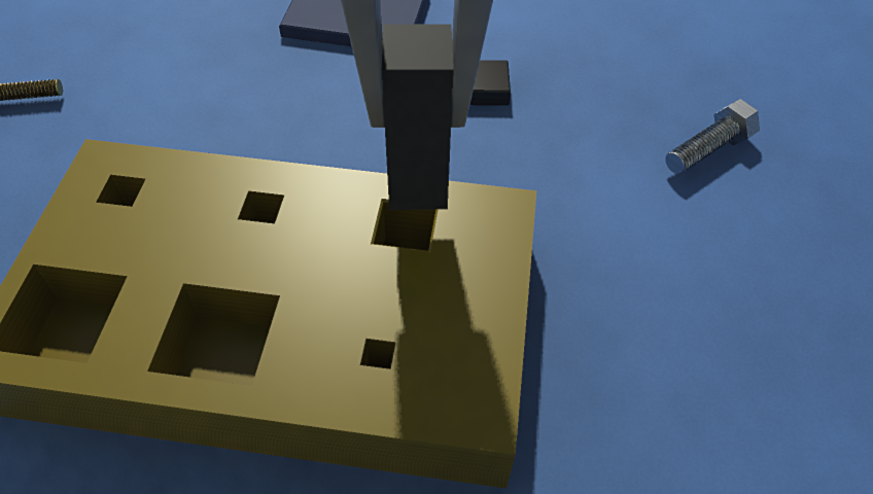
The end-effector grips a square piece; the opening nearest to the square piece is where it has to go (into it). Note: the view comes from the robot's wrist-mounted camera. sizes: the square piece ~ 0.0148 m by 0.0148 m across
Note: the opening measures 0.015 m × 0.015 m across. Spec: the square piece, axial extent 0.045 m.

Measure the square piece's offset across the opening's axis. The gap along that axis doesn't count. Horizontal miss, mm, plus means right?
3.6 mm
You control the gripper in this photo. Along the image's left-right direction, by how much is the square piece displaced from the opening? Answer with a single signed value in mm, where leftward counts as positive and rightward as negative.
-3.6 mm
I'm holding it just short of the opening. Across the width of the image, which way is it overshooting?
To the right.
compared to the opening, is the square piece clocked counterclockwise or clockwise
counterclockwise
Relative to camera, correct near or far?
Near
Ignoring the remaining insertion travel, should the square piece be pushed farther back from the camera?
No.
